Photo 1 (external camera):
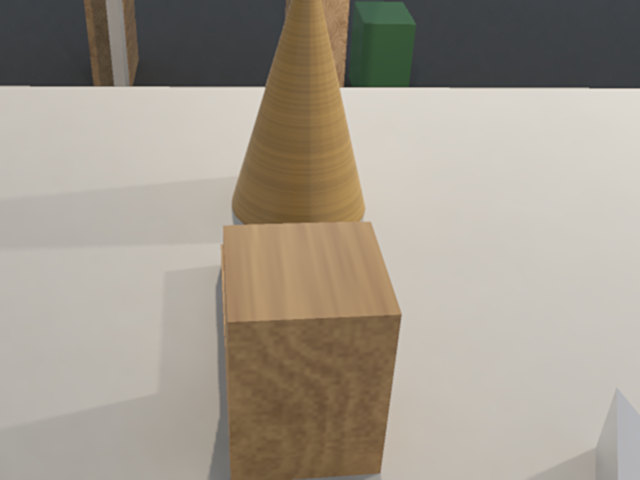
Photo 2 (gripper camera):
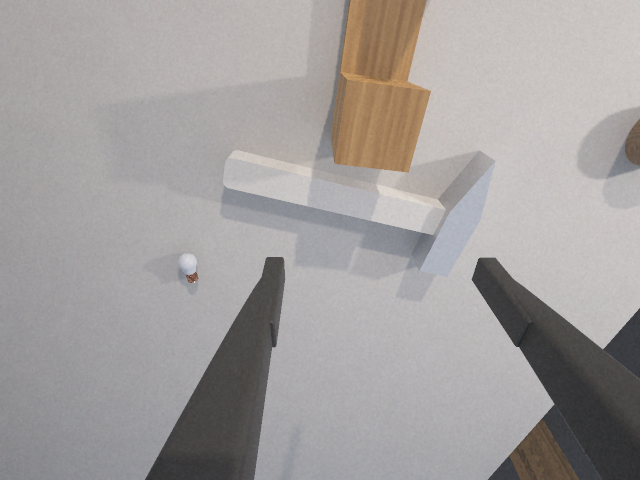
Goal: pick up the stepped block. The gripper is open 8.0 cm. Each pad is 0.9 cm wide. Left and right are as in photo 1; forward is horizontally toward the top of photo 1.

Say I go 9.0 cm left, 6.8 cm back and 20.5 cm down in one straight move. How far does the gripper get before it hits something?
About 19.1 cm
